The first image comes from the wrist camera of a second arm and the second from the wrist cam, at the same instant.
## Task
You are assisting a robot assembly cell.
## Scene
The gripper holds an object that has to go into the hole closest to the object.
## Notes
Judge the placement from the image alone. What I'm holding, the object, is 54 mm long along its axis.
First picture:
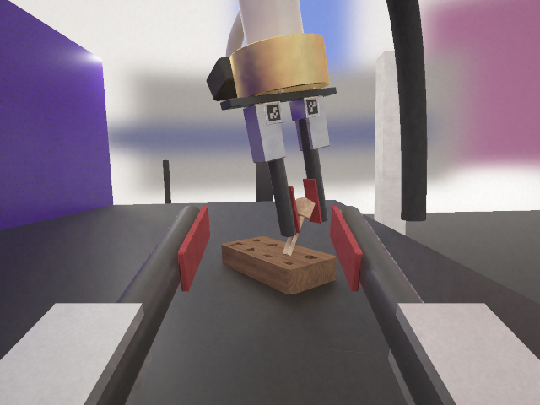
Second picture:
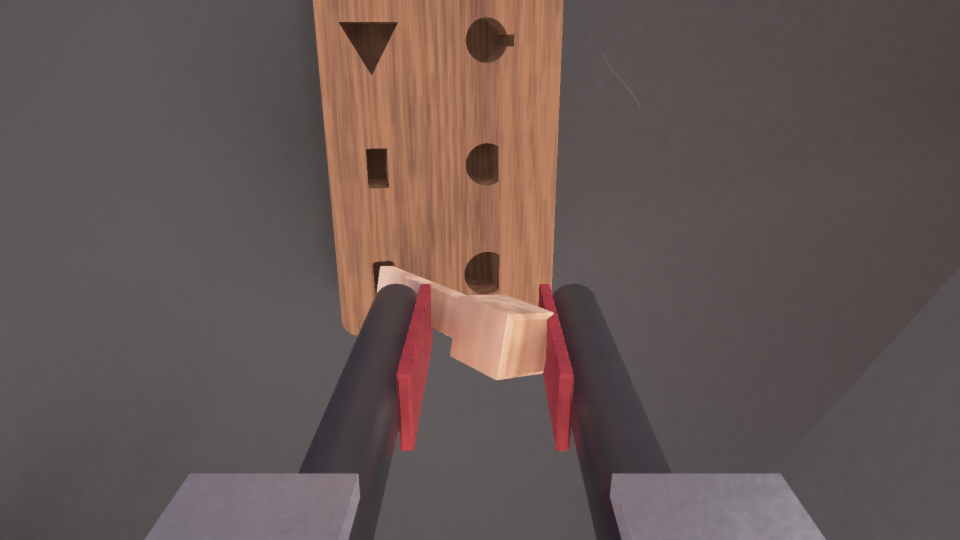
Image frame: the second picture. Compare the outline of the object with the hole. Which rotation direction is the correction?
Counterclockwise
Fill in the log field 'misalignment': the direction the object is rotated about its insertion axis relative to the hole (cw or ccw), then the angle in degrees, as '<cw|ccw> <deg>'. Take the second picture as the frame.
cw 13
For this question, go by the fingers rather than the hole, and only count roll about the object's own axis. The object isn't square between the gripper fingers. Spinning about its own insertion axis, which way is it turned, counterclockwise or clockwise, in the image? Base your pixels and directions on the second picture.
clockwise
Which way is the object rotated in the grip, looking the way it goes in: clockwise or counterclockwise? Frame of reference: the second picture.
clockwise
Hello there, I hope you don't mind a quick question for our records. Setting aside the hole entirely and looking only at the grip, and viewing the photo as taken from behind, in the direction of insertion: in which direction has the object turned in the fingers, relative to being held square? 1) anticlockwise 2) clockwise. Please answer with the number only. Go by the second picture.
2
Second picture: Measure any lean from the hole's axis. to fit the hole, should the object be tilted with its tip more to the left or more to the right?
right
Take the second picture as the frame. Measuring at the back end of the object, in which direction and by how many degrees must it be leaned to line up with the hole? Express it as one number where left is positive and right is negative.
+30°
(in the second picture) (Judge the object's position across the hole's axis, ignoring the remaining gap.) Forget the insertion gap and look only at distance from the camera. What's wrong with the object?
Too close to the camera.
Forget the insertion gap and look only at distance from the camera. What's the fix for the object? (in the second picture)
Move it away from the camera.
